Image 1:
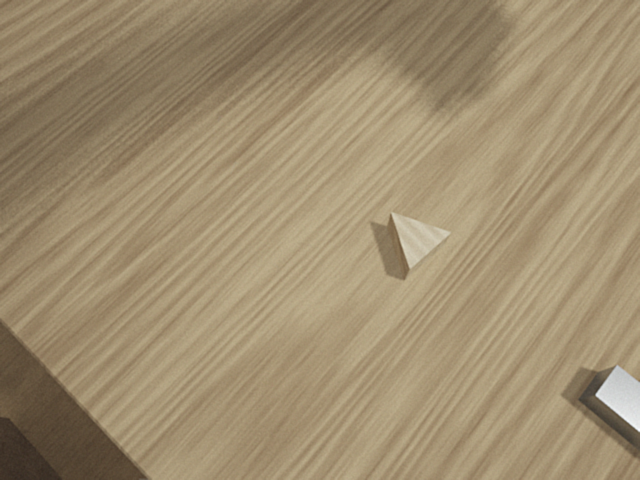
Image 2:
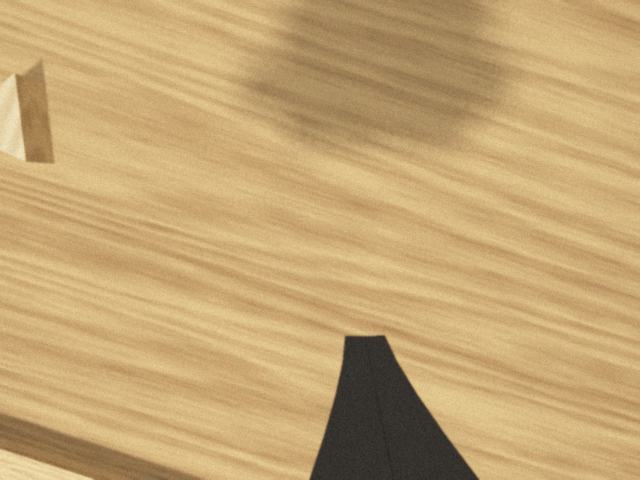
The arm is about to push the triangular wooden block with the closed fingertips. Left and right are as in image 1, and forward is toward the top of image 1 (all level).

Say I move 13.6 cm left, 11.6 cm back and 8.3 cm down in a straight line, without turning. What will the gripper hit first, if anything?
Nothing
